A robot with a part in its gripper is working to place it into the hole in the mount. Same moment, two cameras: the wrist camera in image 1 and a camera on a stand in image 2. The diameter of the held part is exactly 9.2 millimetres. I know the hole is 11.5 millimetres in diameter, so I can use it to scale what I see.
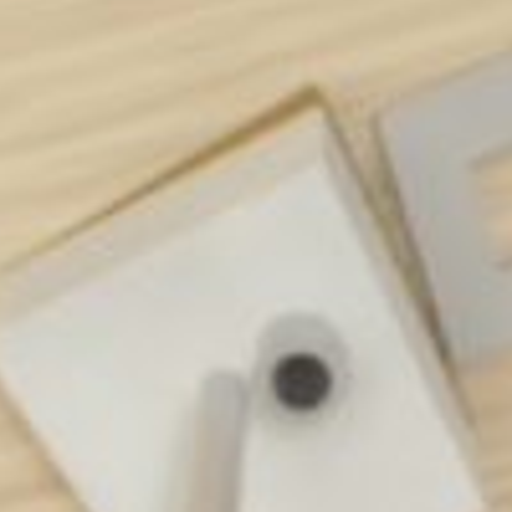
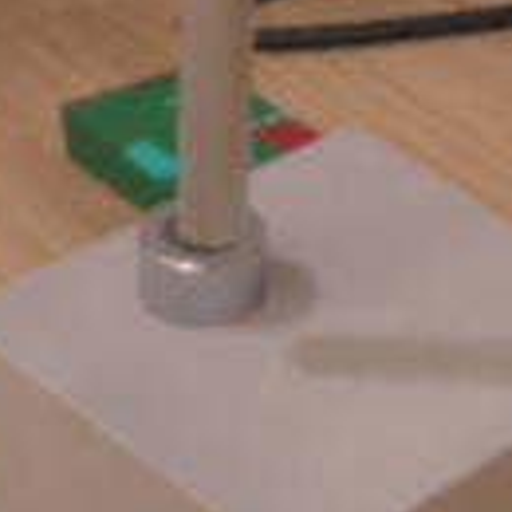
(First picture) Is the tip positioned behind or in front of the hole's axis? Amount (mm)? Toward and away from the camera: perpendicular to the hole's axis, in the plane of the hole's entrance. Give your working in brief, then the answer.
The first picture: tip at (223, 393), hole at (301, 382)
The second picture: tip at (211, 227), hole at (203, 229)
Let g be the gap along the axis, d the offset away from the first picture's camera, and s the offset to the right in the first picture
s ≈ -13.8 mm
In the first picture it looks 2.2 mm out along the axis: 0.41 g + 0.91 d + 0.06 s = 2.2
In the second picture it looks 0.3 mm out along the axis: 0.82 g + 0.1 d + 0.57 s = 0.3
Solving: g = 10.1 mm, d = -1.2 mm
Answer: In front, 1.2 mm
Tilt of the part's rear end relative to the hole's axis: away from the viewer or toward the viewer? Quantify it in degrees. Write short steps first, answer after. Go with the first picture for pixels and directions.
If it were straight, the part would be seen about 25° from end-on
It's seen about 25° from end-on
Its rear end leans 25 - 25 = 0°
Answer: 0°
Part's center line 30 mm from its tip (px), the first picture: (215, 475)
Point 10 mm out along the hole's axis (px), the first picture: (301, 406)
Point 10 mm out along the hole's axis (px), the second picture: (205, 170)
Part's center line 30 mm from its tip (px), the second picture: (216, 35)
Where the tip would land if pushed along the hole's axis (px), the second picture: (210, 288)
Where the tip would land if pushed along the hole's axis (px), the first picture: (226, 369)
